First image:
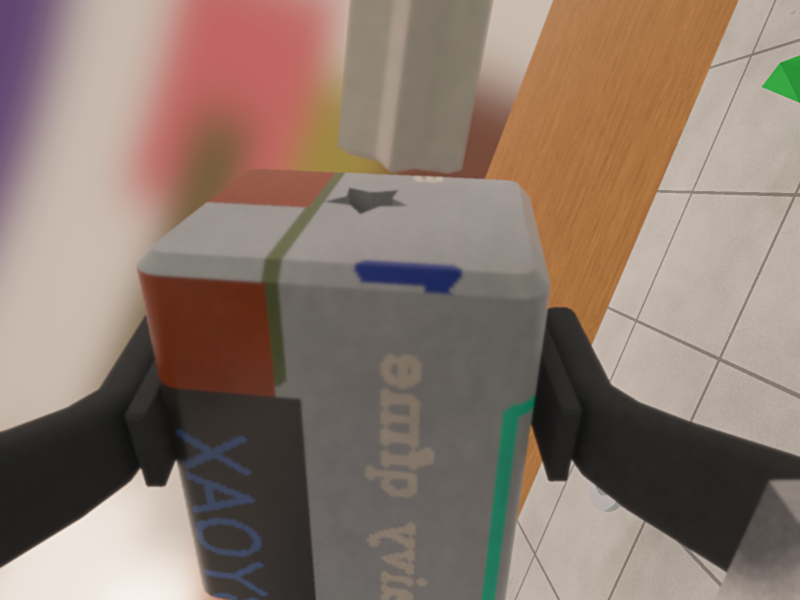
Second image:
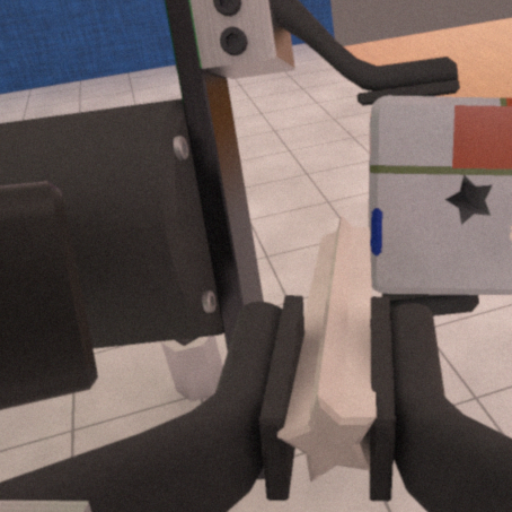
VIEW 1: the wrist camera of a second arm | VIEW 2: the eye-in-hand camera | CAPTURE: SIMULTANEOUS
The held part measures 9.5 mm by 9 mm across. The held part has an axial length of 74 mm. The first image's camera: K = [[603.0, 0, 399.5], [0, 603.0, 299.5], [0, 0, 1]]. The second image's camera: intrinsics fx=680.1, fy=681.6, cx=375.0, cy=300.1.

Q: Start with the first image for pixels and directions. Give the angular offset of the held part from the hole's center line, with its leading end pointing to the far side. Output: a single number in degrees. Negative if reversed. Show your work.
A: If it were straight, the held part would be seen about 76° from end-on
It's seen about 75° from end-on
Its tail end leans 76 - 75 = 1° to the near side, so its leading end points to the far side
So: +1
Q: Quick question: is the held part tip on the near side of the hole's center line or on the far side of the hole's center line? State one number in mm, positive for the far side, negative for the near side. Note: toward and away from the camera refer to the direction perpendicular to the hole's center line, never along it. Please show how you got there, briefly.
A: Leading end at (401, 159), hole at (368, 199)
Gap along the axis ≈ 11.7 mm
Pushed straight in, it lands at (399, 295)
Its miss has a component of 92.8 px to the near side
Scale that way ≈ 3.52 px/mm
Offset = 92.8 / 3.52 = 26.4 mm
So: -26.4
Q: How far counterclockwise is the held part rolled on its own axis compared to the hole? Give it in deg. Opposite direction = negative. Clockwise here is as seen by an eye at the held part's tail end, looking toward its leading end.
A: -5
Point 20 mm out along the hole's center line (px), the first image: (366, 22)
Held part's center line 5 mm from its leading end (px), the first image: (411, 92)
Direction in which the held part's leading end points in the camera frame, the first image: [-0.14, 0.88, 0.46]
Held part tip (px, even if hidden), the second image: (347, 239)
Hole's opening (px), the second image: (470, 200)
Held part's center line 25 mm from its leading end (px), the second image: (344, 279)
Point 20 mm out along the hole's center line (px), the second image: (487, 209)
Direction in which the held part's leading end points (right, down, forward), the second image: [-0.02, -0.34, 0.94]
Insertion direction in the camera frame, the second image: [-0.01, -0.23, 0.97]
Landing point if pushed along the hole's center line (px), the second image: (348, 231)
